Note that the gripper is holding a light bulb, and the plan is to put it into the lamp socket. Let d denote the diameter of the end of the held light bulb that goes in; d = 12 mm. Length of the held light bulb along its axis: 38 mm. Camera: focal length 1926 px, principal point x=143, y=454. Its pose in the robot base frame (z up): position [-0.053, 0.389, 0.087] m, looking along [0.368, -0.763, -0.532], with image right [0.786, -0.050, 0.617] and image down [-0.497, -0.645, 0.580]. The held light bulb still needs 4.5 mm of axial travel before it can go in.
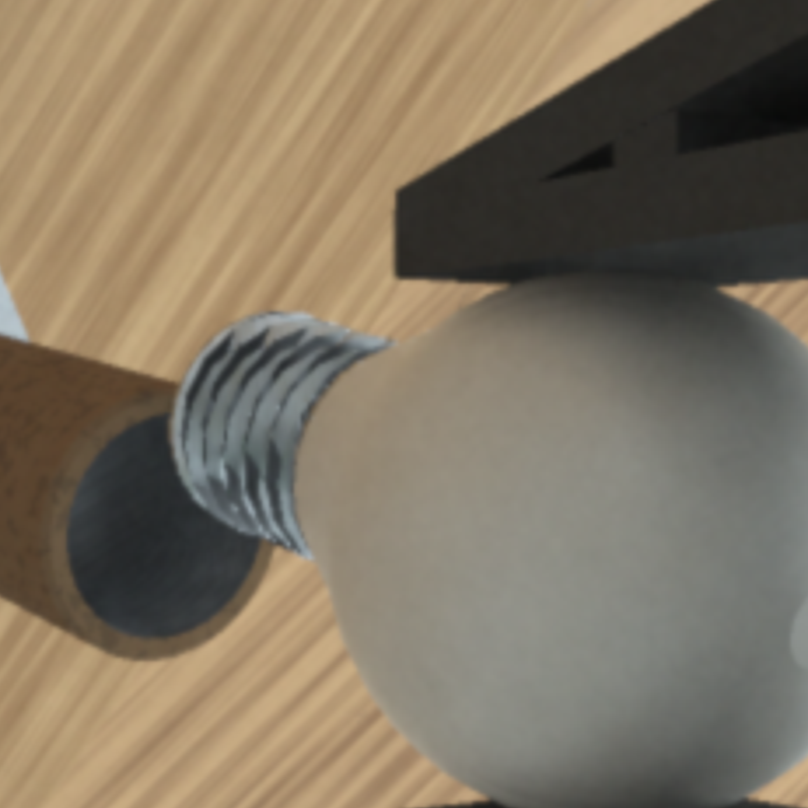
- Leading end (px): x=259, y=416
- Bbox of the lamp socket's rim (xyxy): [66, 413, 264, 638]
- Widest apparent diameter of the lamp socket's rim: 231 px
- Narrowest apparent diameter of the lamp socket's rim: 191 px
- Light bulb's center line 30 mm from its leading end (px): x=670, y=571
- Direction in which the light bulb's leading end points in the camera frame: [-0.50, -0.22, 0.83]
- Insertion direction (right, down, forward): [-0.51, -0.18, 0.84]
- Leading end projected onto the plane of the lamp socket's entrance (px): x=213, y=403
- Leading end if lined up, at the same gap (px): x=212, y=544
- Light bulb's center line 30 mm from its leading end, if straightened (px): x=675, y=535

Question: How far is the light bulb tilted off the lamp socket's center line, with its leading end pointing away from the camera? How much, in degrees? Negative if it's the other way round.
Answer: -1

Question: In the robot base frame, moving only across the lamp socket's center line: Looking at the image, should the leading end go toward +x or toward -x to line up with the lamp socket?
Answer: -x

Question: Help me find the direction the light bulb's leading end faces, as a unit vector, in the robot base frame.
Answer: [0.02, -0.47, -0.88]

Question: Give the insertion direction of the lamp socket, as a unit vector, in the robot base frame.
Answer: [0.00, -0.50, -0.86]

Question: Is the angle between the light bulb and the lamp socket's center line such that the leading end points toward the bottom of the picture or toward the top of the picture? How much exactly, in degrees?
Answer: Up, 3°

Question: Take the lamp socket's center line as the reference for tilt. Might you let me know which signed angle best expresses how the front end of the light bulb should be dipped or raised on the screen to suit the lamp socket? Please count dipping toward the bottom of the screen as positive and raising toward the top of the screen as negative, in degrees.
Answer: +3°
